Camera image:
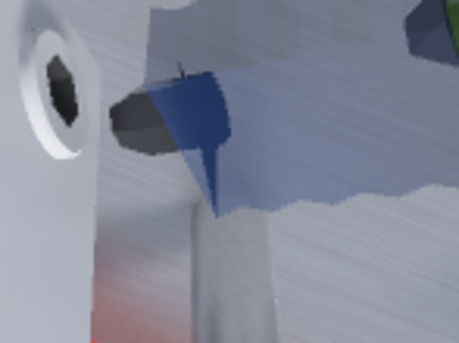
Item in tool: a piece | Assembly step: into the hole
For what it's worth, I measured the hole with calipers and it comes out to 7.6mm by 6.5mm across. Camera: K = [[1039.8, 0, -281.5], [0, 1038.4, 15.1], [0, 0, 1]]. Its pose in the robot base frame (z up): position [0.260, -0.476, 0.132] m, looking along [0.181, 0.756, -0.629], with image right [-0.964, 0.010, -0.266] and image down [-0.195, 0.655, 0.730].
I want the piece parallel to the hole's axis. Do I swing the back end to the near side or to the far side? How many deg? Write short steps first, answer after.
Tip at (117, 124)
20 mm back along its center line: (355, 82)
If it were straight, that would be at (355, 82)
The difference has a component of 0.0 px to the near side
At about 1.74 px/mm, that's 0.0 / 1.74 = 0.0 mm
Its back end leans asin(0.0 / 20) = 0° that way
Answer: 0°
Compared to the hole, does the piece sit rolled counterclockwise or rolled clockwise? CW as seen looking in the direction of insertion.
clockwise
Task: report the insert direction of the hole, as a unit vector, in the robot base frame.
[0.80, 0.60, 0.00]
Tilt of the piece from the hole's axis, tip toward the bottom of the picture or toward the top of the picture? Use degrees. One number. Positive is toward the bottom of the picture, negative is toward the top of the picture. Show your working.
Tip at (117, 124)
20 mm back along its center line: (355, 82)
If it were straight, that would be at (355, 82)
The difference has a component of 0.0 px toward the bottom of the picture
At about 12.2 px/mm, that's 0.0 / 12.2 = 0.0 mm
Its back end leans asin(0.0 / 20) = 0° that way
Answer: 0
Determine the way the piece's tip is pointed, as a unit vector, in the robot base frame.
[0.80, 0.60, 0.00]
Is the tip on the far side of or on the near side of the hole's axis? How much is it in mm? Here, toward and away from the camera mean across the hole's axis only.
far side, 1.6 mm
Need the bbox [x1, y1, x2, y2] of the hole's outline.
[46, 54, 78, 127]
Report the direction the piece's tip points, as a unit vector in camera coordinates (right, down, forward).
[-0.76, 0.24, 0.60]
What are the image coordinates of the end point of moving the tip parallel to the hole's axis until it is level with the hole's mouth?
(78, 131)
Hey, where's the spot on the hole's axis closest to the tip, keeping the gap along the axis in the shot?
(101, 82)
